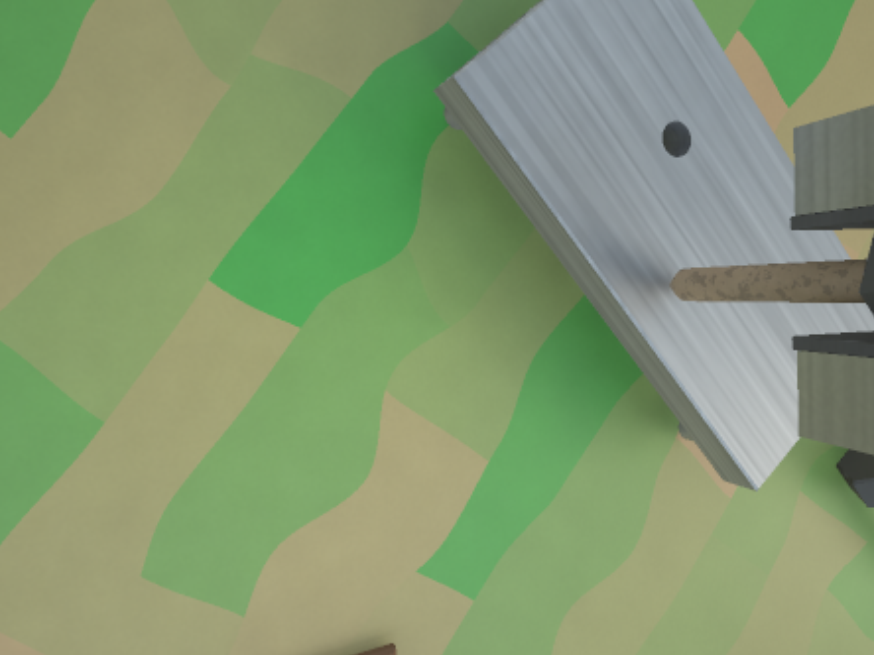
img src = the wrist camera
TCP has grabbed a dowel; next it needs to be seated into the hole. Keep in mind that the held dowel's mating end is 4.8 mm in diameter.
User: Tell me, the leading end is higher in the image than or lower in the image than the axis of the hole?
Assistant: lower
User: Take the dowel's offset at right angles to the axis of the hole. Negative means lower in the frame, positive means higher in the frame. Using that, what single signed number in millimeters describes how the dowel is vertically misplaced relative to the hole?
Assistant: -21.4 mm
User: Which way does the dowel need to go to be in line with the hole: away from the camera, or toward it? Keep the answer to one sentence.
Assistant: It needs to go away from the camera.
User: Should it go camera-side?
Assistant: No.
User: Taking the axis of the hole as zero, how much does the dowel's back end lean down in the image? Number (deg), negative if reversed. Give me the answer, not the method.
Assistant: 0
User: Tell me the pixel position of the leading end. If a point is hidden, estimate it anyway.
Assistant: x=672, y=285
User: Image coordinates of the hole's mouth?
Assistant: x=676, y=139
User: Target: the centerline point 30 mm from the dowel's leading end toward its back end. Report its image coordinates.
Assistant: x=861, y=281
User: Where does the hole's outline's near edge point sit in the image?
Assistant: x=662, y=140
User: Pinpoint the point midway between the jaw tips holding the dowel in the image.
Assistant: x=843, y=281
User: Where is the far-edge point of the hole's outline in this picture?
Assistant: x=691, y=137
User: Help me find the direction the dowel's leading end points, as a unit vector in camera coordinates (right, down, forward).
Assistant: [-0.34, -0.02, 0.94]
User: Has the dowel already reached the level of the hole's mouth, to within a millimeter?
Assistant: yes
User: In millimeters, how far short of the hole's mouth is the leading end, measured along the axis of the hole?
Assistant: 0.2 mm
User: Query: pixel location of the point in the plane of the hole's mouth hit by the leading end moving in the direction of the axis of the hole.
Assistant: x=671, y=285
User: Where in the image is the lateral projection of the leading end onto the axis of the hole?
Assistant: x=677, y=138
